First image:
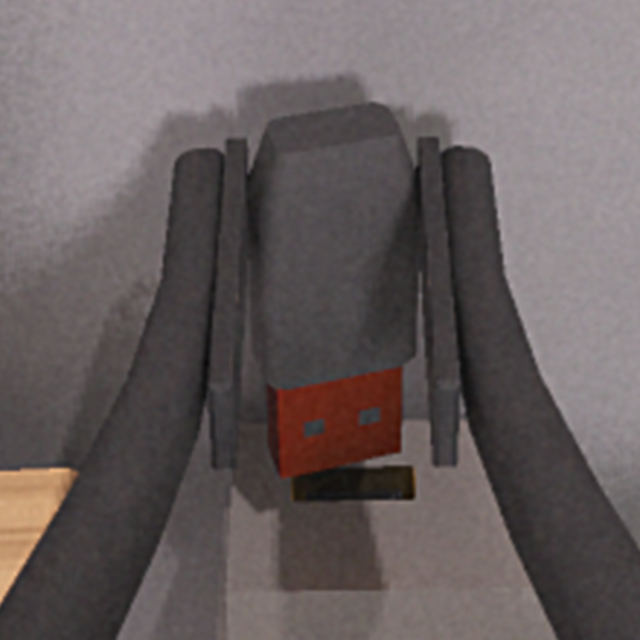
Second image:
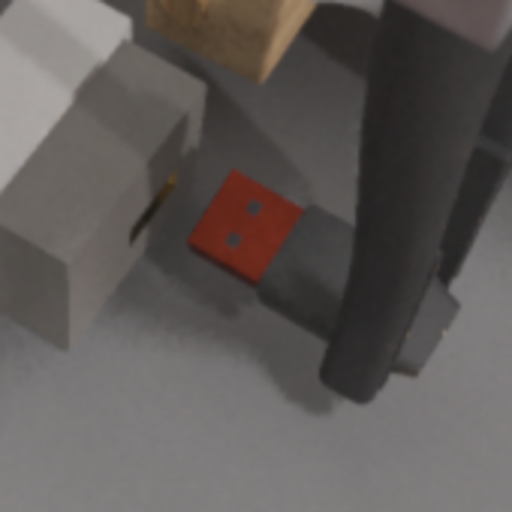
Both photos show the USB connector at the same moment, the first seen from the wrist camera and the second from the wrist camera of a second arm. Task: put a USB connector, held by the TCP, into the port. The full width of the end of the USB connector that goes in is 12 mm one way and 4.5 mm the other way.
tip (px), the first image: (335, 451)
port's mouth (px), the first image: (353, 483)
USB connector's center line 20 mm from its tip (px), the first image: (333, 285)
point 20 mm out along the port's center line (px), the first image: (352, 325)
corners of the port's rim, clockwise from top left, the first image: (291, 467), (414, 465), (416, 499), (290, 501)
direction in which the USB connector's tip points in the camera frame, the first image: [-0.01, 0.84, 0.55]
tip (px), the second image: (210, 209)
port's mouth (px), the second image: (153, 207)
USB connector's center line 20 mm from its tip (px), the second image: (332, 280)
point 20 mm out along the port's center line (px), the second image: (271, 276)
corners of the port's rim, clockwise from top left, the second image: (177, 167), (175, 187), (129, 248), (130, 229)
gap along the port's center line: 8.1 mm
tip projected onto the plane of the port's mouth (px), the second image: (161, 181)
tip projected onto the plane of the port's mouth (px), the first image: (335, 514)

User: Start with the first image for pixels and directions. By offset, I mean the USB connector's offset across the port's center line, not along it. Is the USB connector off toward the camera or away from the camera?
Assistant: toward the camera

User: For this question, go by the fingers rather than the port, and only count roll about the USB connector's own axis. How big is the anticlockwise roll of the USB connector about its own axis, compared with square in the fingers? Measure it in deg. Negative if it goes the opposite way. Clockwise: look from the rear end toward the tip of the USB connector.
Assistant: +16

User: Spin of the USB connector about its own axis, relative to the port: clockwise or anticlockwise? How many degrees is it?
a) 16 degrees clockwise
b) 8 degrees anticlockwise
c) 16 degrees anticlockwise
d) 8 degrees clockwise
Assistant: c

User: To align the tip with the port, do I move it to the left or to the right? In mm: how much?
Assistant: 1.8 mm right

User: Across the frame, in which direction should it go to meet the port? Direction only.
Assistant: right
